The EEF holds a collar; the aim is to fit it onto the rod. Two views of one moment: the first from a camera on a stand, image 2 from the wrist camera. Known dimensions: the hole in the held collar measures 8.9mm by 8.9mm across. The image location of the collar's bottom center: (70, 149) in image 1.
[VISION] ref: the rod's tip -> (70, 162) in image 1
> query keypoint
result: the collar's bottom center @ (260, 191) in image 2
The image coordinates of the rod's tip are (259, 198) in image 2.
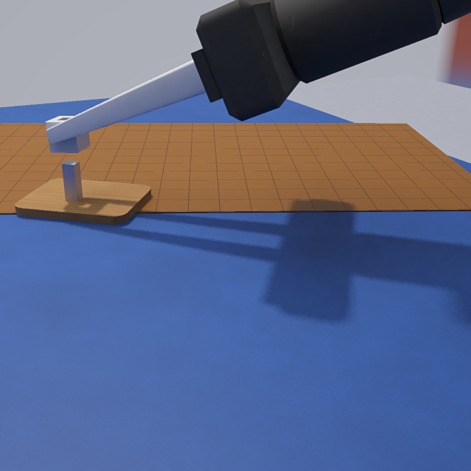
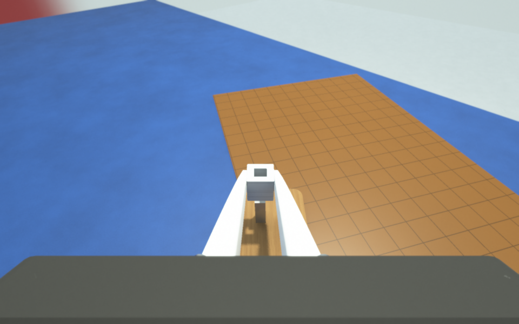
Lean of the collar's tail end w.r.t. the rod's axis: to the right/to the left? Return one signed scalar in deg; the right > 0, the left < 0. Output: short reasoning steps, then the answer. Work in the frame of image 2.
Bottom at (260, 191)
10 mm back along its center line: (260, 181)
If it were straight, that would be at (259, 182)
The difference has a component of 0.5 px to the right
At about 1.45 px/mm, that's 0.5 / 1.45 = 0.3 mm
Its tail end leans asin(0.3 / 10) = 2° that way, so its bottom points to the left
Answer: 2
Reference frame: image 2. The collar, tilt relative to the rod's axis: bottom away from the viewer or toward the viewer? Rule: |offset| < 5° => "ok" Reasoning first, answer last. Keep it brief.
If it were straight, the collar would be seen about 43° from end-on
It's seen about 46° from end-on
Its tail end leans 46 - 43 = 3° away from the viewer, so its bottom points toward the viewer
Answer: ok
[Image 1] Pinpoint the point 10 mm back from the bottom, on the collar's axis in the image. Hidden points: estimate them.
(68, 132)
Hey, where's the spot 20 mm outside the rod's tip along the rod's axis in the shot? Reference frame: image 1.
(67, 130)
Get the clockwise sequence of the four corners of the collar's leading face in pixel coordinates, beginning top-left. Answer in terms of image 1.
(49, 152), (63, 145), (91, 145), (78, 153)
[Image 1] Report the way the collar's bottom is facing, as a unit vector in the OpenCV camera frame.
[0.04, 0.93, 0.37]
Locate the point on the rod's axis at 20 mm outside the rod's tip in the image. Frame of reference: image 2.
(259, 179)
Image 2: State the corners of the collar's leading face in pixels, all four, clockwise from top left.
(248, 183), (272, 183), (273, 201), (247, 201)
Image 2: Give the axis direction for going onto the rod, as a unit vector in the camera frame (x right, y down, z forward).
[0.03, 0.75, 0.66]
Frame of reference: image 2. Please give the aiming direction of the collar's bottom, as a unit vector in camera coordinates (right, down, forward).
[0.00, 0.79, 0.61]
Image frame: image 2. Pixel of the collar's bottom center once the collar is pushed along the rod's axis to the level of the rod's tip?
(260, 199)
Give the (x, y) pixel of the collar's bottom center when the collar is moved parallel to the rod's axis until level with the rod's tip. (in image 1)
(72, 162)
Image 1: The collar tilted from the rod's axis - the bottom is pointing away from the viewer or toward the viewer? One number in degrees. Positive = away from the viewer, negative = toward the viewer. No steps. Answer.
-3
